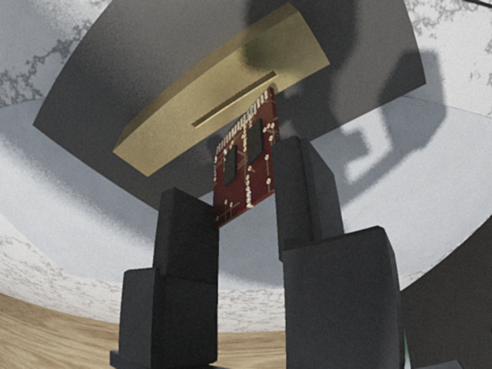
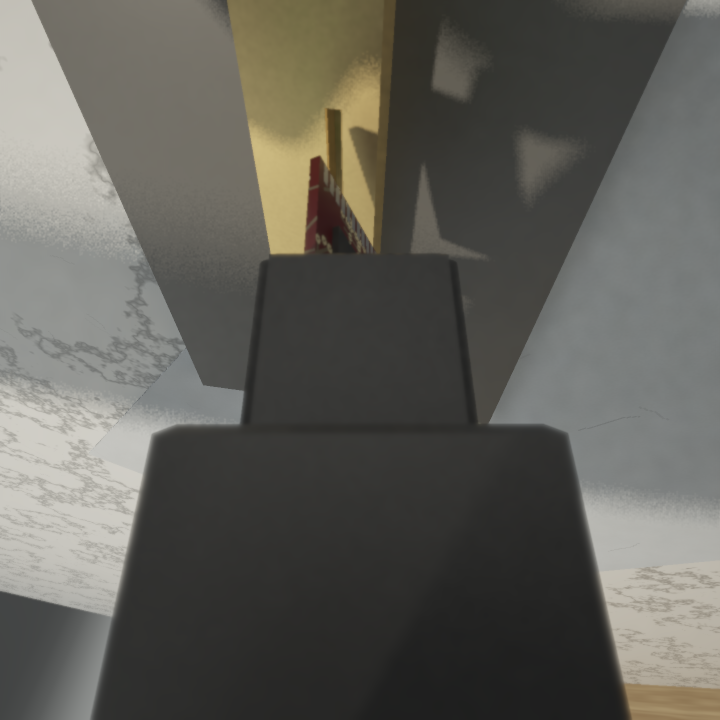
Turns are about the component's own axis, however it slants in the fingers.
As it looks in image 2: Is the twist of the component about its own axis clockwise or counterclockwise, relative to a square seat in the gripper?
counterclockwise

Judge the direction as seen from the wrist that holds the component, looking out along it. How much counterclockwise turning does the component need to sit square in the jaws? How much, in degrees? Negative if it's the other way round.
-23

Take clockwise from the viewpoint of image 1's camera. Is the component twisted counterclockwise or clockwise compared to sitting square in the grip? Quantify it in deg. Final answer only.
23° counterclockwise

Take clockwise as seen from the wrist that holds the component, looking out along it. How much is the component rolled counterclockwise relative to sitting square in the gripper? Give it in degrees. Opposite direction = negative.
23
